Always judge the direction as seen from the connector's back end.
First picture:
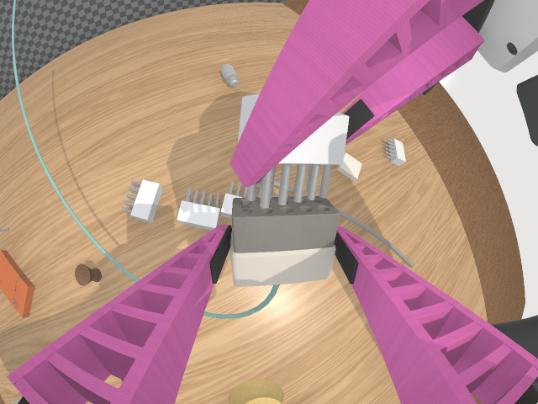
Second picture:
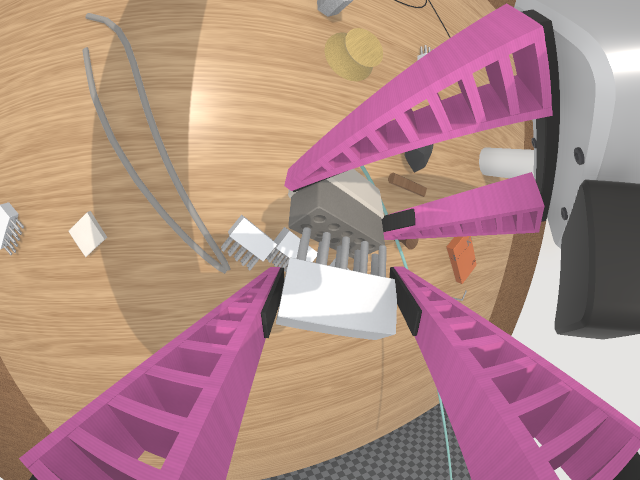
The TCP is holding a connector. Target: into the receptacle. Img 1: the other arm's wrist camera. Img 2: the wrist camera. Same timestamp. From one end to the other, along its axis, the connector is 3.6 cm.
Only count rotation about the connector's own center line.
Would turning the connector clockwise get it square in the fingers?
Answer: No
